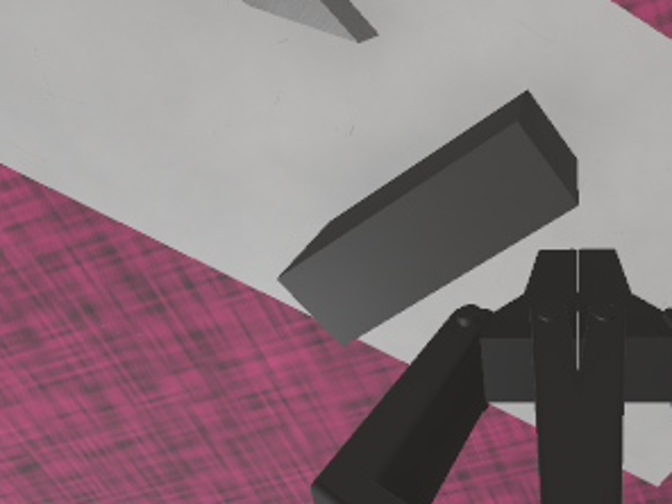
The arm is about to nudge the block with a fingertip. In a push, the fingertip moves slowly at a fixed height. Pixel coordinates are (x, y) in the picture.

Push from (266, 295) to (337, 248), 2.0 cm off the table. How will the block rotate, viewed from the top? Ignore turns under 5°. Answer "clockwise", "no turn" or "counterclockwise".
no turn
